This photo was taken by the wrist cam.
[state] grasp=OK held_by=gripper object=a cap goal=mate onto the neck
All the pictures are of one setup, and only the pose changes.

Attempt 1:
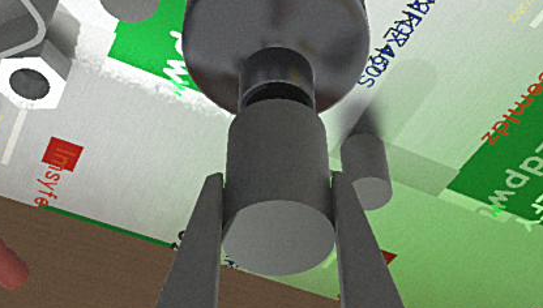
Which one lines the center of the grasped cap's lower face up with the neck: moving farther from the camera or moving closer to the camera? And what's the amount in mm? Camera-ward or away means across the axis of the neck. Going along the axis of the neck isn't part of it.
0.0 mm
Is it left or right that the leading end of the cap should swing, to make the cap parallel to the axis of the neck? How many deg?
0°
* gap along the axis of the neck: 8.5 mm

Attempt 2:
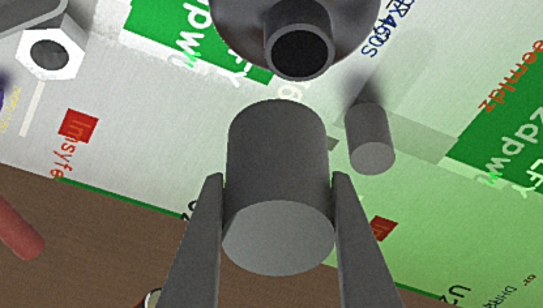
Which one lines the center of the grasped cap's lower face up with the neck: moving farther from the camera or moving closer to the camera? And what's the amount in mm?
0.3 mm closer
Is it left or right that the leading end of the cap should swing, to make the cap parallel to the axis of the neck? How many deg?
1° left
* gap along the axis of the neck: 29.8 mm

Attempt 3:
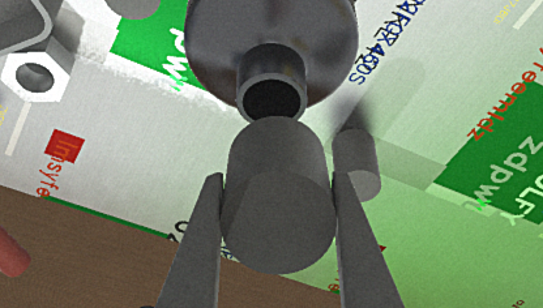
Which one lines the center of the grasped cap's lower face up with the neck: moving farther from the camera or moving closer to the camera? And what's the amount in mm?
1.7 mm farther
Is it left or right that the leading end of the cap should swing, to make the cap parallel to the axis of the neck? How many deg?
0°
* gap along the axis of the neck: 22.7 mm

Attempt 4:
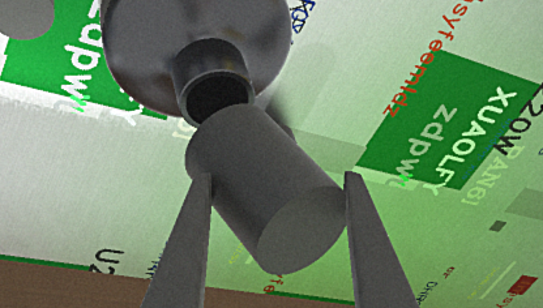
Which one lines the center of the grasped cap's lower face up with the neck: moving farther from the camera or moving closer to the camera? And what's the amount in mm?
2.1 mm closer
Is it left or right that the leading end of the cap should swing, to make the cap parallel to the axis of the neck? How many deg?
19° right
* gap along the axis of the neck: 12.7 mm

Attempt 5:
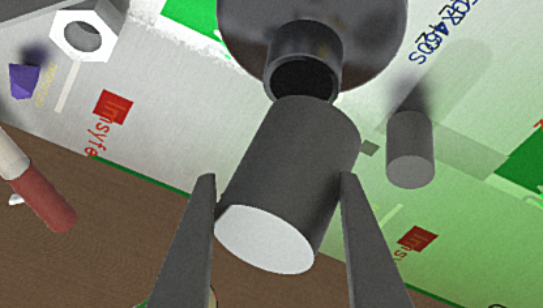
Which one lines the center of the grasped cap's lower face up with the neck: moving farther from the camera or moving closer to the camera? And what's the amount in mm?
2.2 mm closer
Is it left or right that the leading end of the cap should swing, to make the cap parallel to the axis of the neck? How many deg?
15° left
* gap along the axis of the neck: 11.6 mm

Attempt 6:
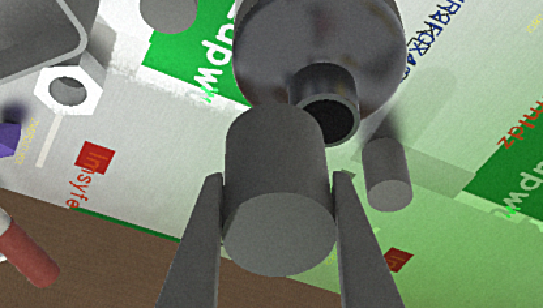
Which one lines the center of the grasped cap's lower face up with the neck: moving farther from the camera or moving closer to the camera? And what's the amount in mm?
9.8 mm farther
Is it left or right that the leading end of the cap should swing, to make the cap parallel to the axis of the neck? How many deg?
2° right
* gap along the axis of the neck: 17.7 mm

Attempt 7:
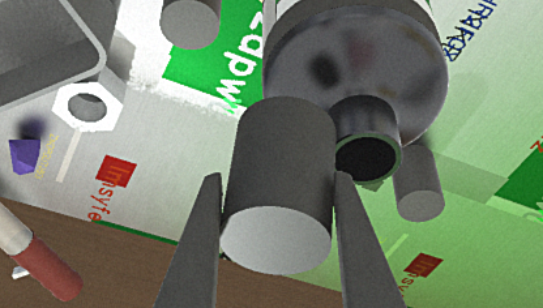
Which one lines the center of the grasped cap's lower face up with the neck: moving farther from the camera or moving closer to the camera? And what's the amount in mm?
13.4 mm farther
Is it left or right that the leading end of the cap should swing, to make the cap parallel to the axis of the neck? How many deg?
6° left
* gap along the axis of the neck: 2.9 mm

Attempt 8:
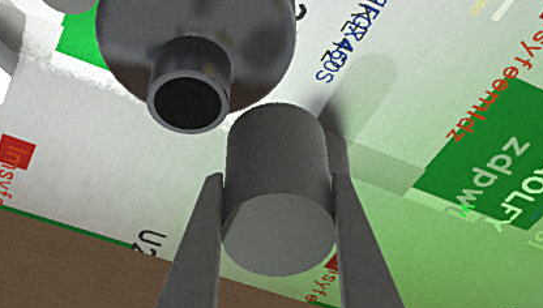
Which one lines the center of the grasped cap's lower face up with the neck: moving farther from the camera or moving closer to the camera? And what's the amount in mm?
7.2 mm closer
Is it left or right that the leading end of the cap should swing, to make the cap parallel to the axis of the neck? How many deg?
0°
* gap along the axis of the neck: 2.2 mm
